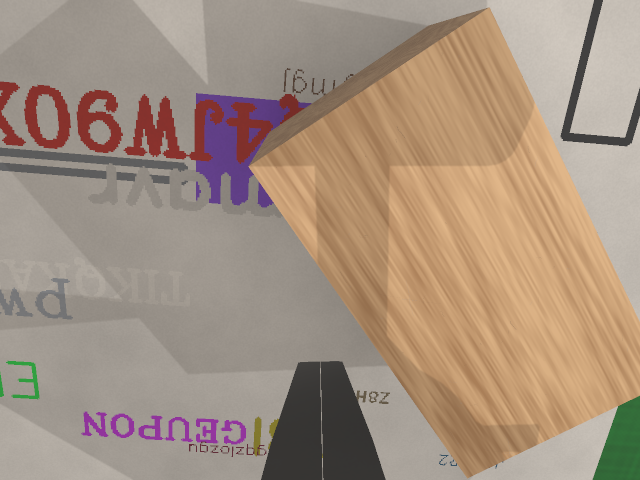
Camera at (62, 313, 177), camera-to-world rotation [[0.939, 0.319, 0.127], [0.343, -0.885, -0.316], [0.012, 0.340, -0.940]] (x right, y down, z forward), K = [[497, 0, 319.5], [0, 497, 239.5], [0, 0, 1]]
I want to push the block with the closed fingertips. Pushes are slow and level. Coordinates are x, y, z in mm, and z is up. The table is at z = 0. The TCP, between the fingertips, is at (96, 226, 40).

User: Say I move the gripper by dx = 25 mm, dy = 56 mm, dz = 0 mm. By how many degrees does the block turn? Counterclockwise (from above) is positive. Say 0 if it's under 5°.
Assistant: 0

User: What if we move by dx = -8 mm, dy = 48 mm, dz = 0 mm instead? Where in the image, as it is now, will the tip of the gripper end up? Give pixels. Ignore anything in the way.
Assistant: (351, 225)

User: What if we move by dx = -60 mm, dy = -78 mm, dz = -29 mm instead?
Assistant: (118, 436)
